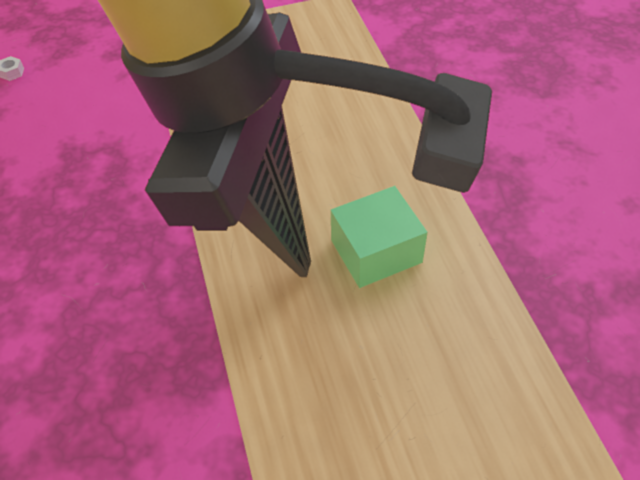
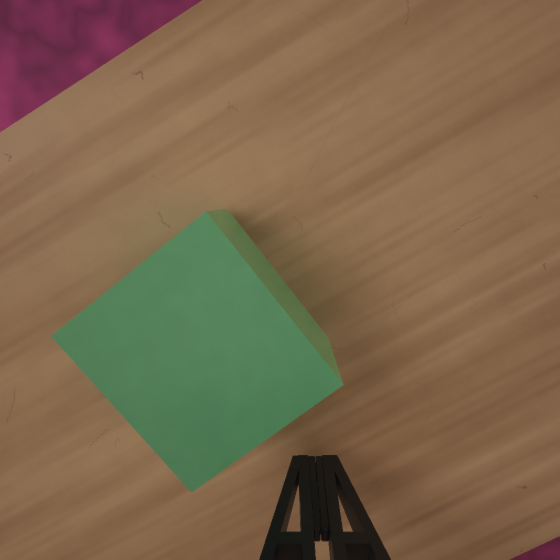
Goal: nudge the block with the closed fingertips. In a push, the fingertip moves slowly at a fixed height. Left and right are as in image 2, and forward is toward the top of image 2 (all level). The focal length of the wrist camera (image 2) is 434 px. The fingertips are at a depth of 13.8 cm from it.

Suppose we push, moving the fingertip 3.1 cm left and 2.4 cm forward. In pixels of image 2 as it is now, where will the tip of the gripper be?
[215, 389]

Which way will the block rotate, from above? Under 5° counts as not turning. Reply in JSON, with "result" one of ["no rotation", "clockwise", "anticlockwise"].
{"result": "clockwise"}

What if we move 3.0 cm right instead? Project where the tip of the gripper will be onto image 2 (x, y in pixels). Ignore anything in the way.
[409, 461]
